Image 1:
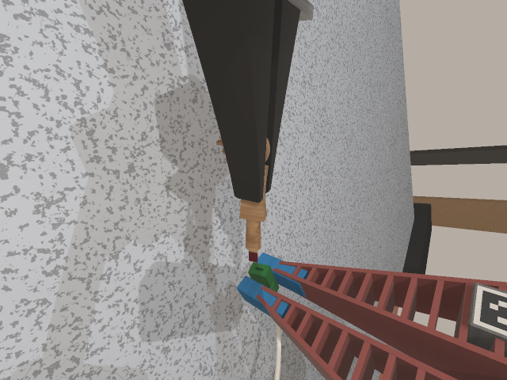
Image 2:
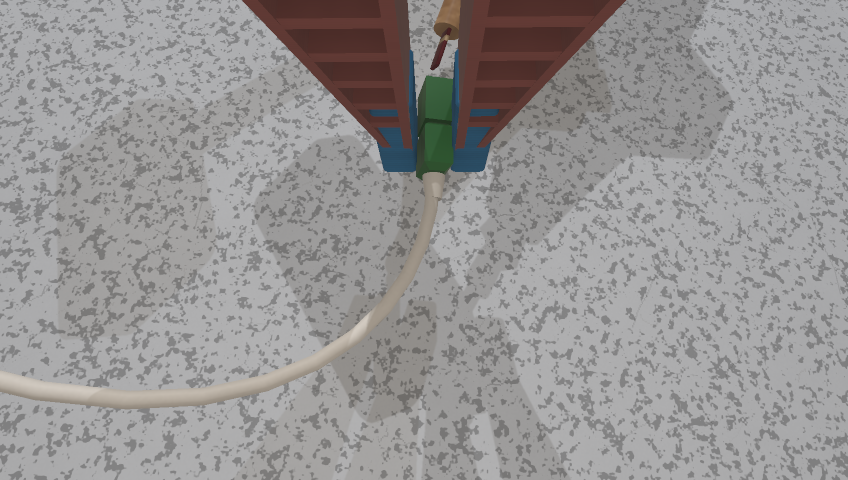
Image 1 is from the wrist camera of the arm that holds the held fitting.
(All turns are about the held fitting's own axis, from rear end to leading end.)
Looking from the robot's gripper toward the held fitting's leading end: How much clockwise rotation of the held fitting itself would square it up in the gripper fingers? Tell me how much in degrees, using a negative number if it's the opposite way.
8.8
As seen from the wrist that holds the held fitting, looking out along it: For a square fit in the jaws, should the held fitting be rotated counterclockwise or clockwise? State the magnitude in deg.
8.8 degrees clockwise
